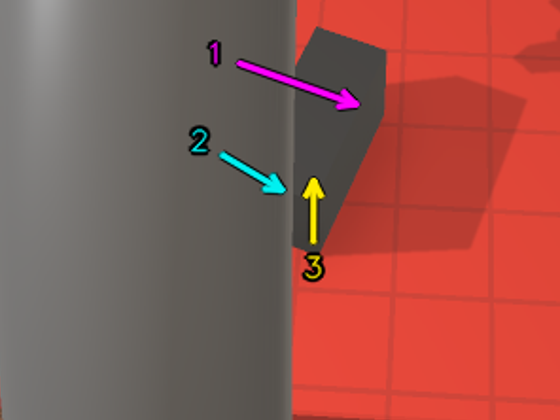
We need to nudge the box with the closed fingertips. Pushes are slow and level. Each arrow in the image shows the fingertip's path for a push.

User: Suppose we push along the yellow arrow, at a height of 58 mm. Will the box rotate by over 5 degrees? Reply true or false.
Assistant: false
